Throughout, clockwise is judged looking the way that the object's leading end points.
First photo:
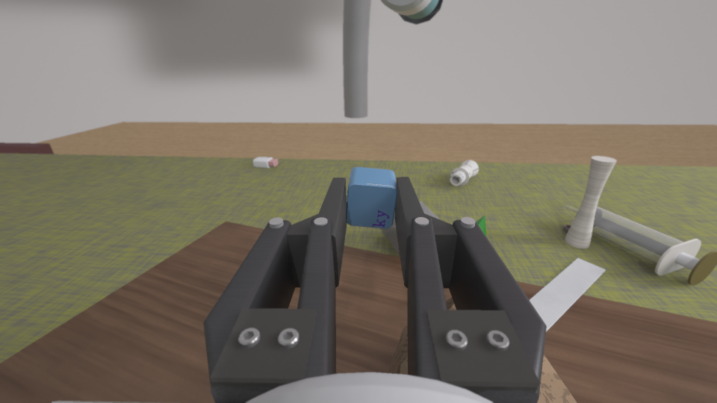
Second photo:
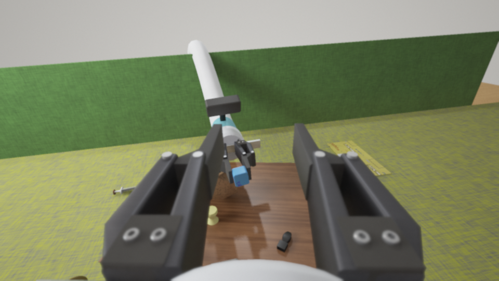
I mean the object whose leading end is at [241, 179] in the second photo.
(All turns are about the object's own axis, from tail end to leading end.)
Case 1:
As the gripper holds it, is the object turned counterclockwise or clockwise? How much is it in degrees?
6° clockwise
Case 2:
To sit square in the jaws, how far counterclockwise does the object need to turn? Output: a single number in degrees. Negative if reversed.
6
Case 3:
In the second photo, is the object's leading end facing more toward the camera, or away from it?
toward
